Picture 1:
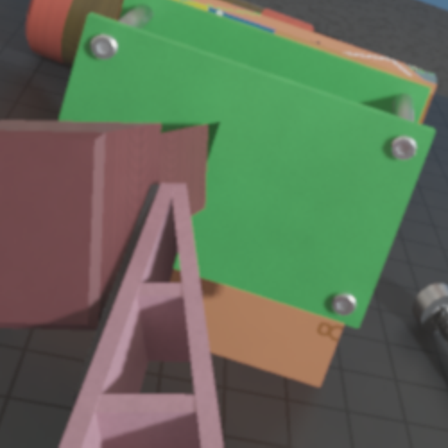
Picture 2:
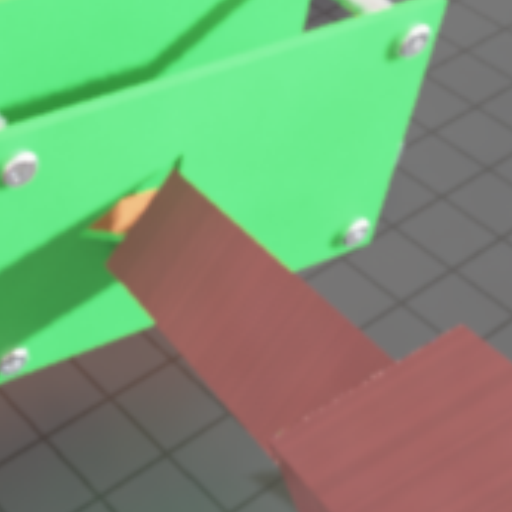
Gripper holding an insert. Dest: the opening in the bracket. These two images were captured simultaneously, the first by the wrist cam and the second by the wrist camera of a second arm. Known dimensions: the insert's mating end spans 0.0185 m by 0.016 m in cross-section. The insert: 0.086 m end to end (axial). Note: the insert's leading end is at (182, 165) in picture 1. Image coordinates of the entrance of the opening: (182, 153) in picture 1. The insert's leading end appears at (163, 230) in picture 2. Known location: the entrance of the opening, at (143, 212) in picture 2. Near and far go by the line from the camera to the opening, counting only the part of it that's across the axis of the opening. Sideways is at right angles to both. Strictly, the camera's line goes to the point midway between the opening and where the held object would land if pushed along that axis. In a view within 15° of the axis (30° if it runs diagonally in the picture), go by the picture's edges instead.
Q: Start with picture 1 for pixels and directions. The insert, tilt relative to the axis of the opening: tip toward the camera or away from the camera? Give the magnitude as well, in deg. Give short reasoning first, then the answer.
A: Tip at (182, 165)
50 mm back along its center line: (103, 193)
If it were straight, that would be at (112, 285)
The difference has a component of 67.1 px toward the camera
At about 5.33 px/mm, that's 67.1 / 5.33 = 12.6 mm
Its back end leans asin(12.6 / 50) = 15° that way, so its tip points away from the camera
Final answer: away, 15 degrees
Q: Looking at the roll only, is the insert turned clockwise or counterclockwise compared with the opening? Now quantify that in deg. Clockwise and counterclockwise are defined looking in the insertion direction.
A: counterclockwise, 19 degrees
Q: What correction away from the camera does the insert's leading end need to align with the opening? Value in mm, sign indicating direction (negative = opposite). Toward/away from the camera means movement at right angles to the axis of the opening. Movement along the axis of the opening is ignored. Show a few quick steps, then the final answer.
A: Picture 1: tip at (182, 165), opening at (182, 153)
Picture 2: tip at (163, 230), opening at (143, 212)
Let g be the gap along the axis, d the offset away from picture 1's camera, and s the offset to the right in picture 1
s ≈ 1.4 mm
In picture 1 it looks 2.2 mm out along the axis: 0.44 g + 0.9 d - 0.01 s = 2.2
In picture 2 it looks 4.0 mm out along the axis: 0.81 g + 0.42 d + 0.42 s = 4.0
Solving: g = 3.9 mm, d = 0.5 mm
Final answer: -0.5
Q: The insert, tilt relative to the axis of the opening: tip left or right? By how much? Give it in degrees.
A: right, 10 degrees
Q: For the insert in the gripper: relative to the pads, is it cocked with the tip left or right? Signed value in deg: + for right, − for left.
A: 2
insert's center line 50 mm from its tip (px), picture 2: (340, 406)
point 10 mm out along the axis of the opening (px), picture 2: (178, 253)
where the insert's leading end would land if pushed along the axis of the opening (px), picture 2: (150, 214)
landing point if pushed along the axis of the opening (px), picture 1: (186, 158)
